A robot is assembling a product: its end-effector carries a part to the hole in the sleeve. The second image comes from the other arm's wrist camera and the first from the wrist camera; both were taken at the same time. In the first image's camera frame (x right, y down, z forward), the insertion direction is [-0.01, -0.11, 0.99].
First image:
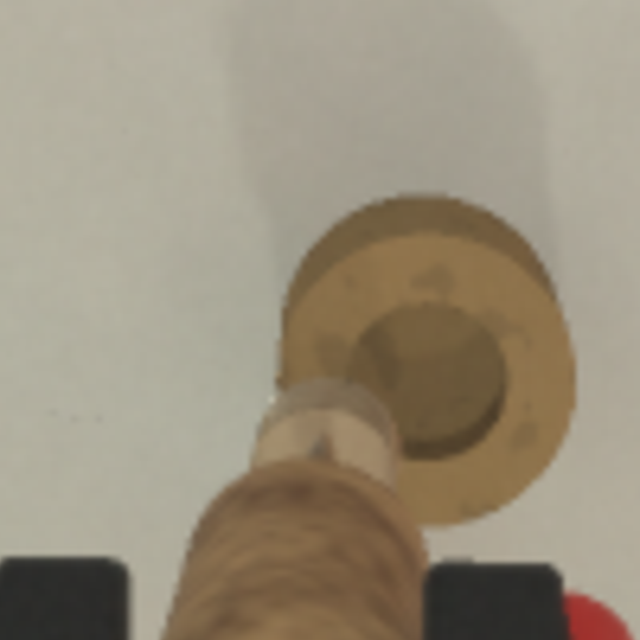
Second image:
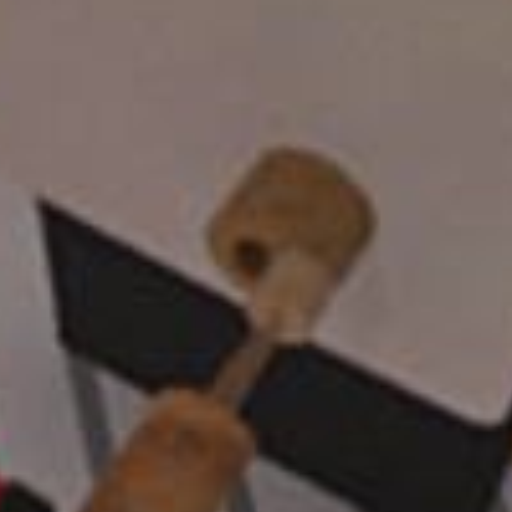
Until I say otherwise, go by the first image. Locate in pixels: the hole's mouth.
(426, 382)
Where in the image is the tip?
(328, 445)
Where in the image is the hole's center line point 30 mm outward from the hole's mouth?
(442, 518)
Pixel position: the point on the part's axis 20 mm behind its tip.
(313, 541)
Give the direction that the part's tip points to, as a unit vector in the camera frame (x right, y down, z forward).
[0.03, -0.11, 0.99]
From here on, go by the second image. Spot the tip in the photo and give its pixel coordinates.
(305, 275)
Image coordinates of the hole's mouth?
(265, 266)
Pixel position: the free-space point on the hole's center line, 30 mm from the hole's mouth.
(145, 429)
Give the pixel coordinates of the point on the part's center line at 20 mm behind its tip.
(232, 386)
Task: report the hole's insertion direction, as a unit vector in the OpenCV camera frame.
[0.51, -0.59, 0.62]
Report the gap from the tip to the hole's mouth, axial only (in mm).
0.9
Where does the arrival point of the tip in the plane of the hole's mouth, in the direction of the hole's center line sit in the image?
(308, 270)
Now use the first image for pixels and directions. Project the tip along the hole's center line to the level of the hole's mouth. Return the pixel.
(328, 441)
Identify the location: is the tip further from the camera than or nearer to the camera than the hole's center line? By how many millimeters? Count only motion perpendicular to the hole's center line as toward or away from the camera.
3.7 mm further
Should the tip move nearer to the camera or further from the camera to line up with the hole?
nearer
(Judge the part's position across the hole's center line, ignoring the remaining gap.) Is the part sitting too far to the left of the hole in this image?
Yes
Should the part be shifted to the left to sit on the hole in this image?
No
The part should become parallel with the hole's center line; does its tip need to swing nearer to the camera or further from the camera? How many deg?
0°
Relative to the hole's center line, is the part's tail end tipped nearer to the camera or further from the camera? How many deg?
0°
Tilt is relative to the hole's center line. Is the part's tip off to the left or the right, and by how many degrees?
The right, 2°
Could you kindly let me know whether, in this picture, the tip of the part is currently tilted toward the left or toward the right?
The tip is tilted toward the right.
